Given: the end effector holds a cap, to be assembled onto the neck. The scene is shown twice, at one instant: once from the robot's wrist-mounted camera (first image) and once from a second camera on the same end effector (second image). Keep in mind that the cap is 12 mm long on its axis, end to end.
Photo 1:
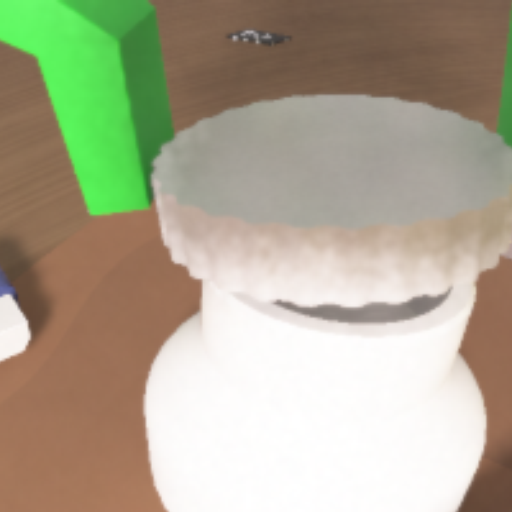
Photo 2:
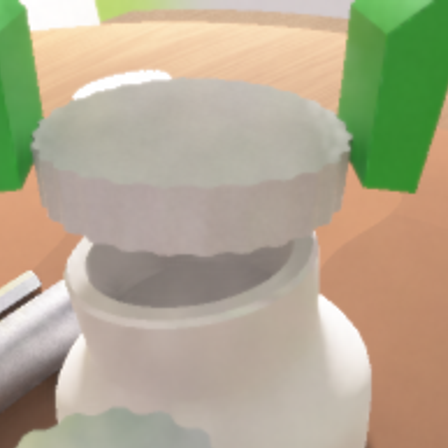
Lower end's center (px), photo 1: (337, 211)
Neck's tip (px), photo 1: (342, 256)
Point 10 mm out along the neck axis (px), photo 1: (350, 207)
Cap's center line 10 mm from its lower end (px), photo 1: (336, 155)
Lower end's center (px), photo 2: (191, 178)
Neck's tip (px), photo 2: (188, 244)
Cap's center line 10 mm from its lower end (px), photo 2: (191, 128)
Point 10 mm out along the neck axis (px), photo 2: (179, 198)
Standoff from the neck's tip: 1.14 cm
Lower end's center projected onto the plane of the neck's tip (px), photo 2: (200, 230)
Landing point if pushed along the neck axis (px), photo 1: (327, 269)
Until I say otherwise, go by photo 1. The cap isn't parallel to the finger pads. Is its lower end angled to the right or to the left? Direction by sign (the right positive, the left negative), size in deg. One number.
0
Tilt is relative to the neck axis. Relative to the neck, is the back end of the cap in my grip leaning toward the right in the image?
No
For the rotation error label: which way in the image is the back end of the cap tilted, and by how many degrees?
Left, 8°
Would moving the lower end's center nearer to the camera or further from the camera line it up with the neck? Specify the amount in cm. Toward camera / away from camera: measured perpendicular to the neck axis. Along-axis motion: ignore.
0.51 cm further
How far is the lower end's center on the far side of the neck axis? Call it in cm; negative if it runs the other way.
-0.51
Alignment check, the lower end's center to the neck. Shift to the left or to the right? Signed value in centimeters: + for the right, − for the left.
0.20
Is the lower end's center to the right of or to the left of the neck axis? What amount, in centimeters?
0.20 cm left
